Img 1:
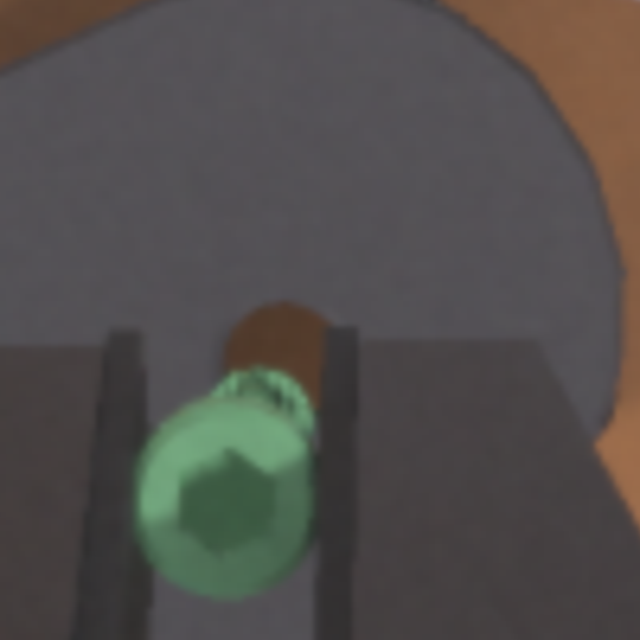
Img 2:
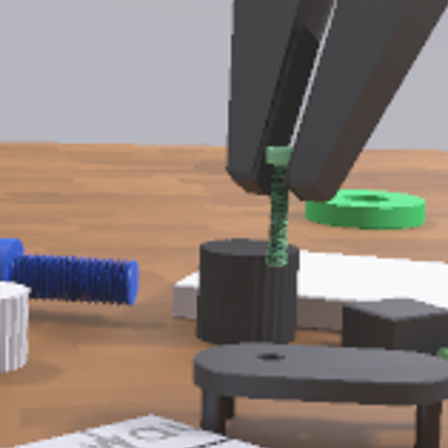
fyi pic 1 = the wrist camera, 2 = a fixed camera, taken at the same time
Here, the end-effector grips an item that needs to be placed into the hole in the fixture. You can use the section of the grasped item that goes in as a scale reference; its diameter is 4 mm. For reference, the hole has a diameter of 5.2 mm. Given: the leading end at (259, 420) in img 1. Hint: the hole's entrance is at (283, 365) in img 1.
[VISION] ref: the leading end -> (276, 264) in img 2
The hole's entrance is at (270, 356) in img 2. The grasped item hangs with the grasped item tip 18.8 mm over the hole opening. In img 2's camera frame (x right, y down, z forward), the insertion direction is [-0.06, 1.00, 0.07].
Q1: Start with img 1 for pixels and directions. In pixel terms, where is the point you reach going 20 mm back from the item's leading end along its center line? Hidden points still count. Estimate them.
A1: (231, 488)

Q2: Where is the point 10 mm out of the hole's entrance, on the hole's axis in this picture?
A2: (273, 390)

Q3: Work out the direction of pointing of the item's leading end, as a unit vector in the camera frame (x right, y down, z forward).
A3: [0.05, 0.01, 1.00]

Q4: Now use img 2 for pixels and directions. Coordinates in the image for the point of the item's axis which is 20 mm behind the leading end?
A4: (281, 165)

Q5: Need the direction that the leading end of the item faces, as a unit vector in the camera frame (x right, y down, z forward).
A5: [-0.06, 1.00, 0.07]

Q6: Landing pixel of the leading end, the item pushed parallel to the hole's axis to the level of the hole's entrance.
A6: (271, 356)

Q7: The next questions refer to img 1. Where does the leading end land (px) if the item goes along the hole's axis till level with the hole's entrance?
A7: (279, 371)
